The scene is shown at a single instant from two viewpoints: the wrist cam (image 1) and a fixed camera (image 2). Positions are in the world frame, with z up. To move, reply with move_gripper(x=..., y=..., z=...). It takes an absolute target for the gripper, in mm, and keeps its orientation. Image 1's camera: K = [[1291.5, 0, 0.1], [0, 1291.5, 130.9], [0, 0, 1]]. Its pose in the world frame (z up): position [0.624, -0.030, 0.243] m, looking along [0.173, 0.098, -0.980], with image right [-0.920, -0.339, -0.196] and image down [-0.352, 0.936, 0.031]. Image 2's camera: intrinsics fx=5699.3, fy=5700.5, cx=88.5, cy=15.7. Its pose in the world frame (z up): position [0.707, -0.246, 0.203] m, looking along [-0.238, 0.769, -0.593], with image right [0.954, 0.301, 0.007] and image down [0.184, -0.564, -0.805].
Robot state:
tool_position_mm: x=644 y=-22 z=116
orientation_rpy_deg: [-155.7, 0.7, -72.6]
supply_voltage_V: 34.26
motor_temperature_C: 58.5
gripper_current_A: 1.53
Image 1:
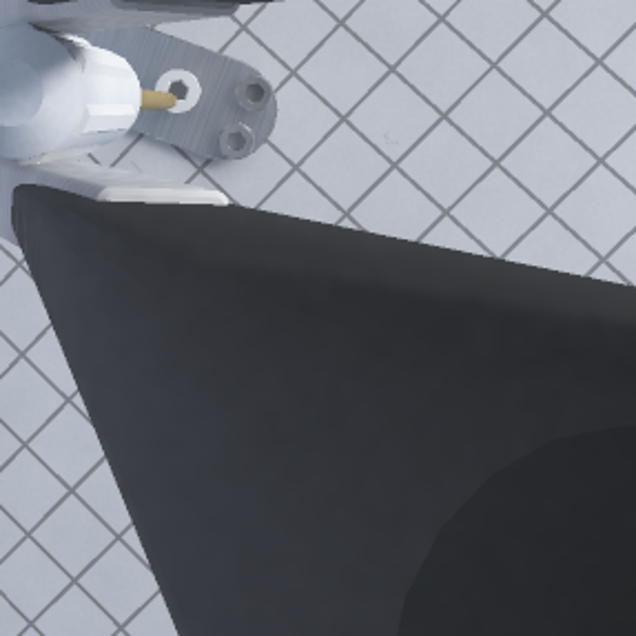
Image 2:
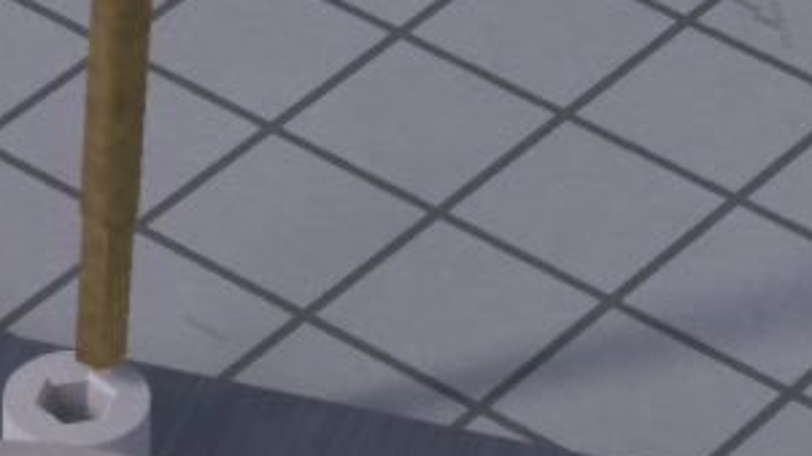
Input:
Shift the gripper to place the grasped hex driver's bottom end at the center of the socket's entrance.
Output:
move_gripper(x=643, y=-24, z=115)
